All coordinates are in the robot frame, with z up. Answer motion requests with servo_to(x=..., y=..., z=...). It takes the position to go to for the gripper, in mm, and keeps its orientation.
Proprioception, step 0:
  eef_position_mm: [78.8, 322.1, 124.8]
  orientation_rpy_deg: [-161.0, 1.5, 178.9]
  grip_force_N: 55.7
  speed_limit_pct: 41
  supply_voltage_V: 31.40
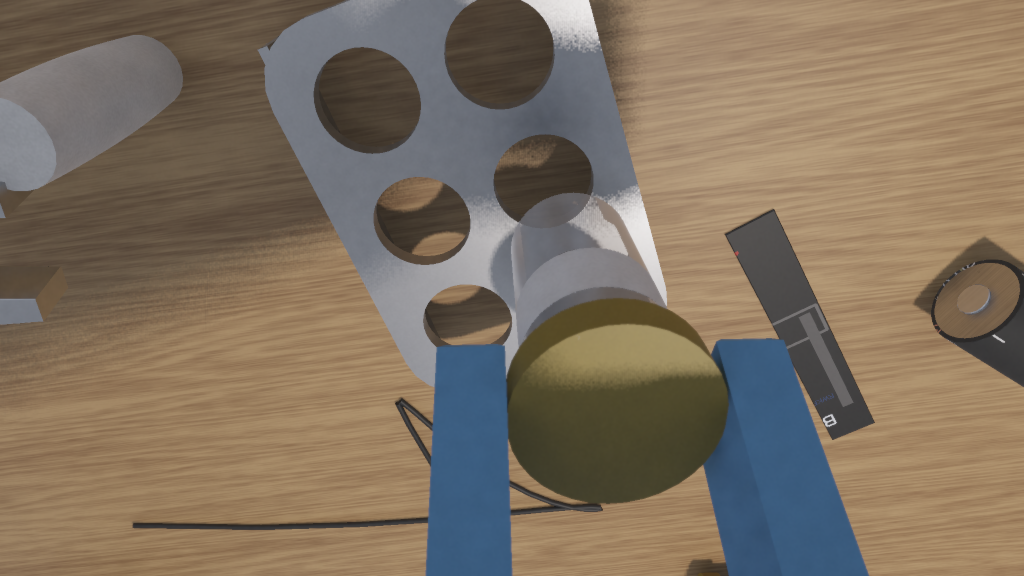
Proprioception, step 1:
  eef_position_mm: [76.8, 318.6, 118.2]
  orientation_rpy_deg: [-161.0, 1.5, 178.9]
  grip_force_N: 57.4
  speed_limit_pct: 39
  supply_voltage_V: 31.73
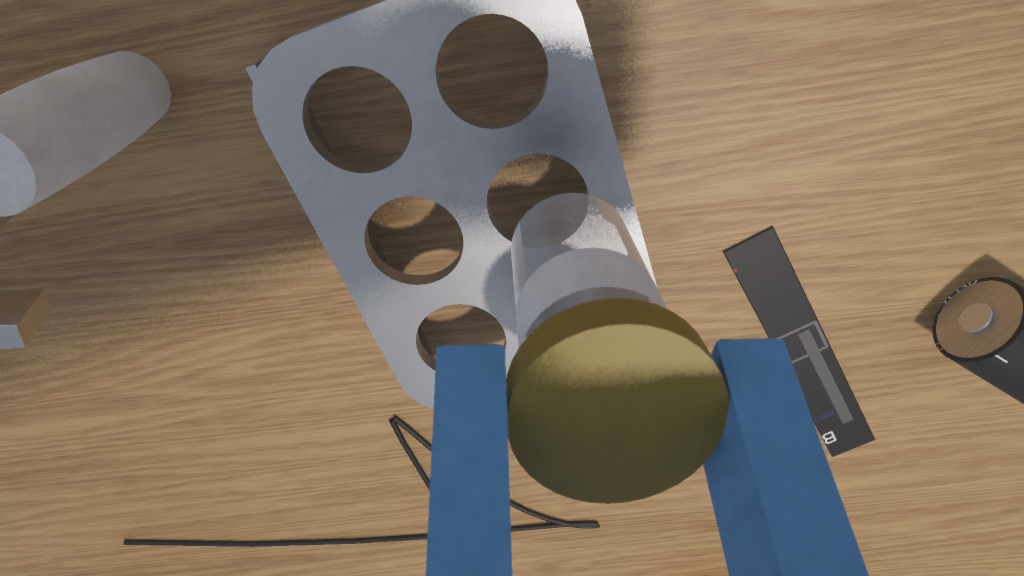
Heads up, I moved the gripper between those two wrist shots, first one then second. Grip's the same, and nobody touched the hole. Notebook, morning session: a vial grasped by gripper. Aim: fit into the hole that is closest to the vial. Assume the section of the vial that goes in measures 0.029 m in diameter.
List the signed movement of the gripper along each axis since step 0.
[-2.0, -3.5, -6.6]
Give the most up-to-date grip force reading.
57.4 N
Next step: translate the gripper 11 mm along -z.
servo_to(x=76.8, y=318.6, z=107.2)
